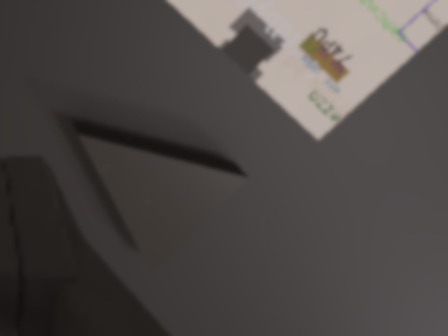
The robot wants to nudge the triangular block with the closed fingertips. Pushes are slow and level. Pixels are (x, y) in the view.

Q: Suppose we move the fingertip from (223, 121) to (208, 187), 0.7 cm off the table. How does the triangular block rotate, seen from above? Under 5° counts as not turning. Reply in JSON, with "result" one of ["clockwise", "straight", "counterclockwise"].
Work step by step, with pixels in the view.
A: In the view, it goes mostly down.
The center of mass is at (155, 188).
The push's line passes right of the center of mass.
Pushing down, right of the center of mass, turns it clockwise.
Answer: {"result": "clockwise"}
